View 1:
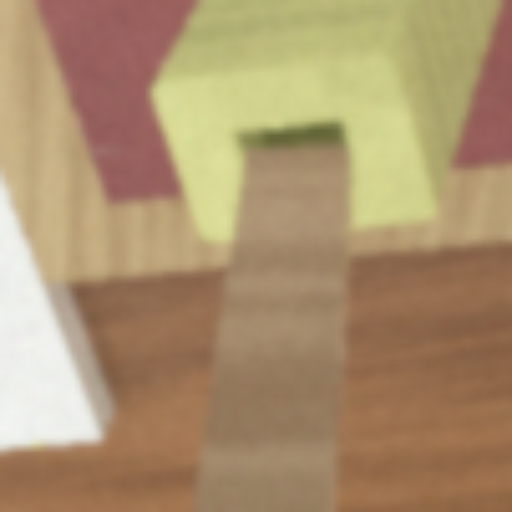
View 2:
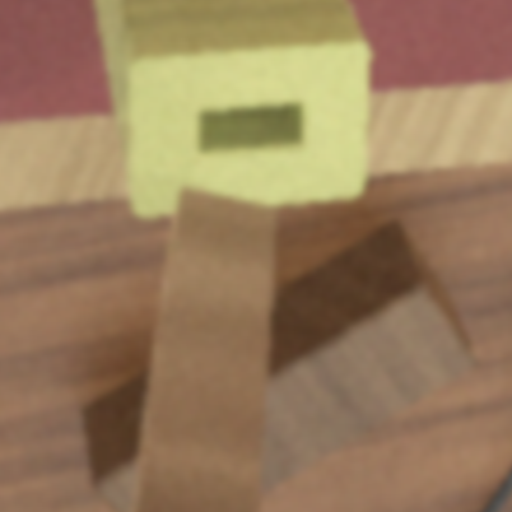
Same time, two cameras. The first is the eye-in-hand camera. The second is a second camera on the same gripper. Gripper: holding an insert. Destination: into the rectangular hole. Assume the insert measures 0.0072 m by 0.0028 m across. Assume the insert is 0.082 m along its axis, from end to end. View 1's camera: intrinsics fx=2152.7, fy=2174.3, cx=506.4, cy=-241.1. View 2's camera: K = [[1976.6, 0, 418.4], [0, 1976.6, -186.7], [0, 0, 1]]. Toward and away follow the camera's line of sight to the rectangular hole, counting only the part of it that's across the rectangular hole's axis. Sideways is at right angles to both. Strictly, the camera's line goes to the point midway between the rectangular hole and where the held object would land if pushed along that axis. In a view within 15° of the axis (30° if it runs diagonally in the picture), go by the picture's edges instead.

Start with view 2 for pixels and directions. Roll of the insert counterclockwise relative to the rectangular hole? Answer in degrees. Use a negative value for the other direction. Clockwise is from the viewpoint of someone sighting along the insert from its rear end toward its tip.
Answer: -13

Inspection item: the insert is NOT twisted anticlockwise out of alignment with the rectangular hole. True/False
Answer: True

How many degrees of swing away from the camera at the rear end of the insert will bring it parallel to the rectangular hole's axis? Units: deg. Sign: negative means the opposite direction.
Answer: 2

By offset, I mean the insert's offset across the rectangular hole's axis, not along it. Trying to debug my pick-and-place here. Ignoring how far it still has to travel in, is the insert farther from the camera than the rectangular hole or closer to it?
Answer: Farther

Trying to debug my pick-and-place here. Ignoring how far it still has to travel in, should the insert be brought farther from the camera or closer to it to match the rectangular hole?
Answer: Closer

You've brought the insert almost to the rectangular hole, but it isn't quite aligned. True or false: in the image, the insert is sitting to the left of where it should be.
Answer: True

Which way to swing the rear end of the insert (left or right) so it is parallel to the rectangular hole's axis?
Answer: Right

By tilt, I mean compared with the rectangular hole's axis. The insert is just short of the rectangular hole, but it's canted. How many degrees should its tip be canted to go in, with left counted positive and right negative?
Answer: +11°
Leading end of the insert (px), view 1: (299, 165)
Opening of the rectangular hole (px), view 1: (294, 151)
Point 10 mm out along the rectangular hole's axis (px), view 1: (256, 240)
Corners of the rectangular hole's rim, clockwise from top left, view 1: (233, 134), (341, 122), (355, 167), (248, 178)
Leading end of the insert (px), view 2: (225, 211)
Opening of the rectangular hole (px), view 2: (250, 130)
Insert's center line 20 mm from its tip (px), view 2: (207, 389)
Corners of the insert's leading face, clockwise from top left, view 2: (181, 185), (277, 206), (267, 237), (172, 217)
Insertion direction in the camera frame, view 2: [-0.23, -0.37, 0.90]
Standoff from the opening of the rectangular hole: 6.2 mm
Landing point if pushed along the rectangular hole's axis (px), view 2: (213, 166)
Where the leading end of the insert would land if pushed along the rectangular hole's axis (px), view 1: (321, 112)

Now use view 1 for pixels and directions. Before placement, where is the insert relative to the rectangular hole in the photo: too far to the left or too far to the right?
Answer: It's too far to the right.

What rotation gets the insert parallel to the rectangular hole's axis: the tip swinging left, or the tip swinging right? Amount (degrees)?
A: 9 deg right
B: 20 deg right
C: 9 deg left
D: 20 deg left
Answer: A

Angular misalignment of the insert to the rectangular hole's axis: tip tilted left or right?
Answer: Left
